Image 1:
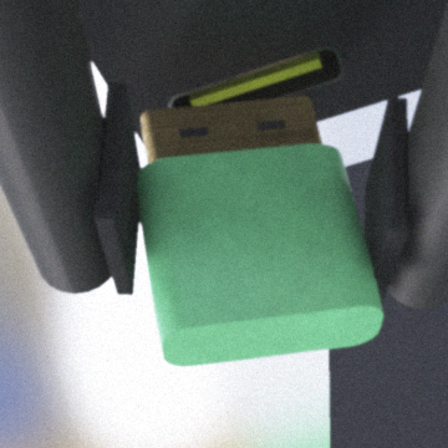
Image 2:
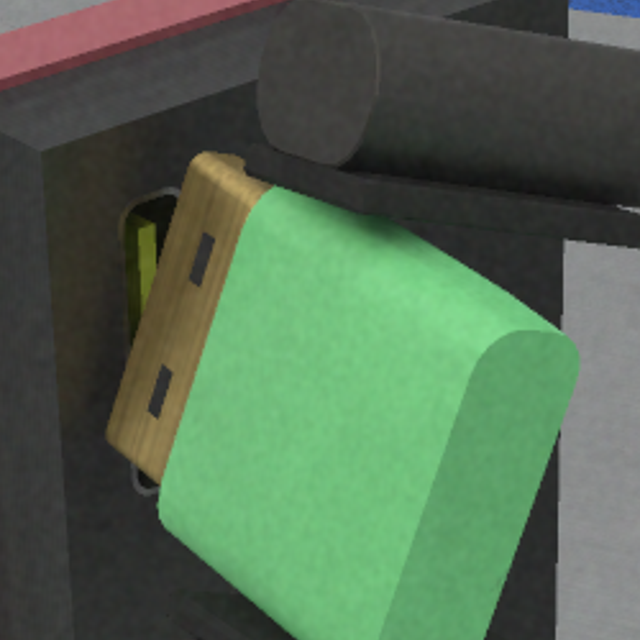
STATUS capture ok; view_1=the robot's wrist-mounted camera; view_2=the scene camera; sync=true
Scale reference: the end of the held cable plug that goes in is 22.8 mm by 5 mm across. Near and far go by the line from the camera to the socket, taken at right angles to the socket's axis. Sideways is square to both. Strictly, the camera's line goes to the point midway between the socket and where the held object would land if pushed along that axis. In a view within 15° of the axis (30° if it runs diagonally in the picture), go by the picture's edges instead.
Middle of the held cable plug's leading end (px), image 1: x=226, y=114
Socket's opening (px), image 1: x=256, y=88
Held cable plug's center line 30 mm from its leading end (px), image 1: x=266, y=302
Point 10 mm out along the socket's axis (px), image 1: x=263, y=141
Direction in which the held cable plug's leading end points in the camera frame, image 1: [-0.19, -0.85, 0.49]
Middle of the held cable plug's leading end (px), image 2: x=172, y=301
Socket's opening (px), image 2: x=158, y=344
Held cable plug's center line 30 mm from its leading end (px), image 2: x=425, y=487
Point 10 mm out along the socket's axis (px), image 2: x=246, y=391
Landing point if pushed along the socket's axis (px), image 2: x=150, y=289
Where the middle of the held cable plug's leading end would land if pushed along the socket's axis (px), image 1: x=225, y=101

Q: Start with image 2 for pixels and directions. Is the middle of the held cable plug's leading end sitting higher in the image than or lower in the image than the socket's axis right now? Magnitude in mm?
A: Higher, 3.2 mm

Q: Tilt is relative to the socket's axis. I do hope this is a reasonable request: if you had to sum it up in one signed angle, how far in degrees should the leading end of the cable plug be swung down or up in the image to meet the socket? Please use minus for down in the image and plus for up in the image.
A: -6°

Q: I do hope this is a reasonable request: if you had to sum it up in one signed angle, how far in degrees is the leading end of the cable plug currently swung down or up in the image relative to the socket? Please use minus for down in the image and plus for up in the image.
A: +6°

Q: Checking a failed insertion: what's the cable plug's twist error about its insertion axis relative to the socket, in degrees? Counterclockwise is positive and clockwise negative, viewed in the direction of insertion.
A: -21°

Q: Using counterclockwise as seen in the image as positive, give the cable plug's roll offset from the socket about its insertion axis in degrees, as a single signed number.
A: -21

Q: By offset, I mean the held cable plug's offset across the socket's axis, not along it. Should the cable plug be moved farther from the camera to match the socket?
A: Yes

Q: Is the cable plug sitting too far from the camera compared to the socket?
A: No

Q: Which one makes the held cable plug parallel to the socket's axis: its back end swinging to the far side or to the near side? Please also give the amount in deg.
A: Far side, 3°

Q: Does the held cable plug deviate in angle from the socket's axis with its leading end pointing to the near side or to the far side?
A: Far side

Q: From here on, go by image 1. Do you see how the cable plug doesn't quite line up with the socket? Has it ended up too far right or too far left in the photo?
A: It's ended up too far left.
